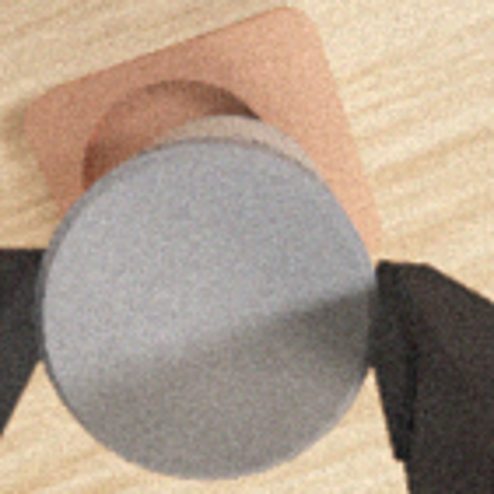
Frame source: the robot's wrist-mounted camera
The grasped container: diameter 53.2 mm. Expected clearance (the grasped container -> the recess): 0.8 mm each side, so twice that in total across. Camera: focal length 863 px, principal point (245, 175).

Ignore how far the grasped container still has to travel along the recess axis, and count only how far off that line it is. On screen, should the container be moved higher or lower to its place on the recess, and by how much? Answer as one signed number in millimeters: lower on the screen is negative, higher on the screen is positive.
+6 mm

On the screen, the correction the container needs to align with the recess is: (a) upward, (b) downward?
(a) upward

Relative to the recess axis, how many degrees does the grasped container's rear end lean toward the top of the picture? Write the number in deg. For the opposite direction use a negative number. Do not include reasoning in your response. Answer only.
6.6

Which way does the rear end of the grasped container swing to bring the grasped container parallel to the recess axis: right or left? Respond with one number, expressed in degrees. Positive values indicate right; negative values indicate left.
-0.5
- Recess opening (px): (182, 179)
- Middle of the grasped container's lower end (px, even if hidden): (225, 218)
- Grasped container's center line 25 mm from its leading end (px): (222, 237)
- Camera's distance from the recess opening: 23.6 cm
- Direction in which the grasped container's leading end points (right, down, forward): [0.01, -0.12, 0.99]

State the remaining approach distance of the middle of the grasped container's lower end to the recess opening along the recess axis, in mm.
Hard to tell when looking along the axis: roughly 0 to 21 mm. A side view would settle it.
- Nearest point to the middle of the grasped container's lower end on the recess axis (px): (175, 195)
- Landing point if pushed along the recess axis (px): (228, 201)
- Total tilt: 6.6°
